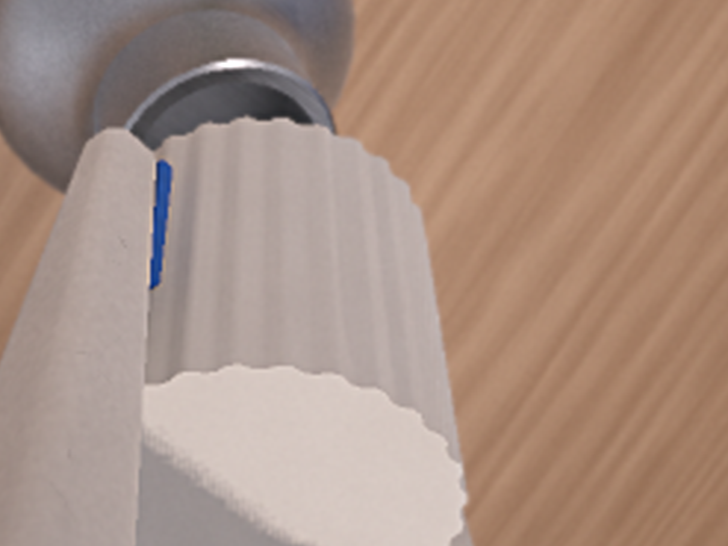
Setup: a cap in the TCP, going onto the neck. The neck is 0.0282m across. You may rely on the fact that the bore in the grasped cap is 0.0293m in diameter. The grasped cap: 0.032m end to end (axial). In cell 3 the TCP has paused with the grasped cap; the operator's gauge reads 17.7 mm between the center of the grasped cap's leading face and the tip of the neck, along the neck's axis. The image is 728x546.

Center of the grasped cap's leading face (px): (260, 250)
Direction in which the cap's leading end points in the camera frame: [0.00, -0.53, 0.85]
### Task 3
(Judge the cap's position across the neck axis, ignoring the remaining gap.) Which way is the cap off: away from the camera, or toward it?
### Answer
toward
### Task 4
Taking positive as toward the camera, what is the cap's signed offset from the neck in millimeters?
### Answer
+0.9 mm
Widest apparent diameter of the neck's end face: 226 px
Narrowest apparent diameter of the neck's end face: 185 px
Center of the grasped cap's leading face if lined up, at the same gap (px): (267, 254)
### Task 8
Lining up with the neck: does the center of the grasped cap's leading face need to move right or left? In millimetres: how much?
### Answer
0.5 mm right
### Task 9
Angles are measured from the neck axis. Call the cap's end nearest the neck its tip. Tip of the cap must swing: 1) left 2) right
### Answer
1
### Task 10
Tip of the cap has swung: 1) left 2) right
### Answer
2
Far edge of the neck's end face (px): (264, 248)
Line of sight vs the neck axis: 34.8 degrees
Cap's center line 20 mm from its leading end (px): (258, 399)
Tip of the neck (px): (228, 167)
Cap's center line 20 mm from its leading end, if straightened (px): (317, 376)
